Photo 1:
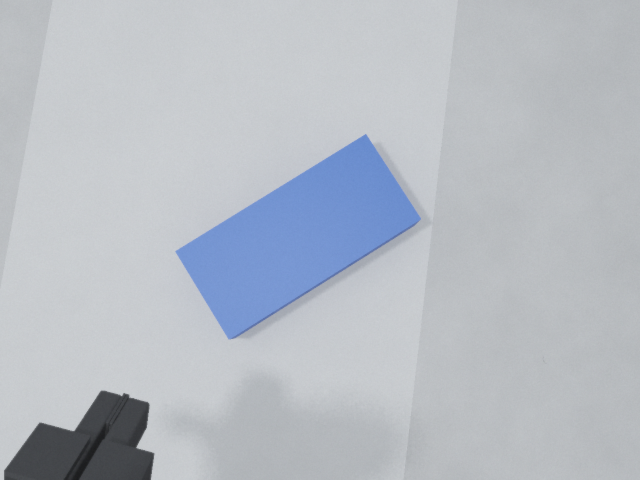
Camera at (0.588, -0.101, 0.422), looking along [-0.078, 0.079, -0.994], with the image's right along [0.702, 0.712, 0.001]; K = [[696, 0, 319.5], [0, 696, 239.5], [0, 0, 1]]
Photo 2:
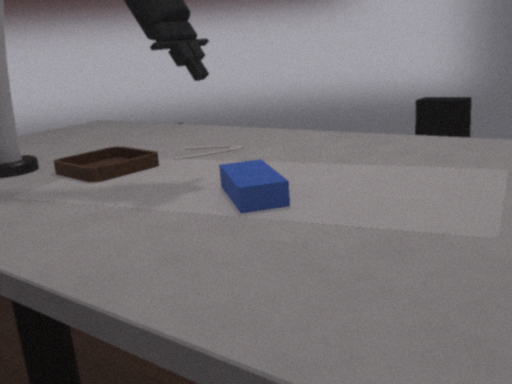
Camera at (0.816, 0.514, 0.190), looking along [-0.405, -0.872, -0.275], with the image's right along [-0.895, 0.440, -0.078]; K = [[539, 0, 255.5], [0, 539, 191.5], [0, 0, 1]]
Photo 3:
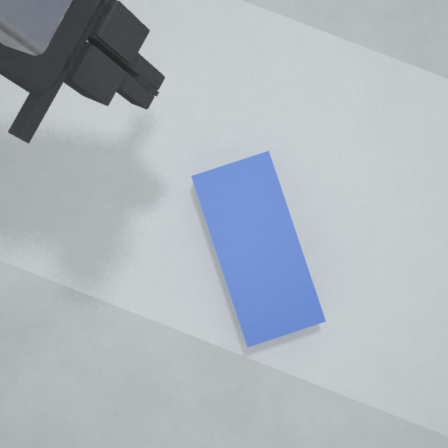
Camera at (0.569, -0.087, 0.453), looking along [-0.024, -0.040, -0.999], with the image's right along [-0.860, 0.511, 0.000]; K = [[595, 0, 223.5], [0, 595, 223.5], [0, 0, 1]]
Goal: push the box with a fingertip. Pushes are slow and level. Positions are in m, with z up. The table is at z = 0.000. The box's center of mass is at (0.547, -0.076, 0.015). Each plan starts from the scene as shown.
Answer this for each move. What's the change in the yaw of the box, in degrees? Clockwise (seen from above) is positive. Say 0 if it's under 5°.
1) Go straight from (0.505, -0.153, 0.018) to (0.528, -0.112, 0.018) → 0
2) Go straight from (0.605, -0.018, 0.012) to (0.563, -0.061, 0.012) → -19
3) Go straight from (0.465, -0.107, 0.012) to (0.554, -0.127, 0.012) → -47
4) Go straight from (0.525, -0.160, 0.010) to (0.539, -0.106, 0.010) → 0
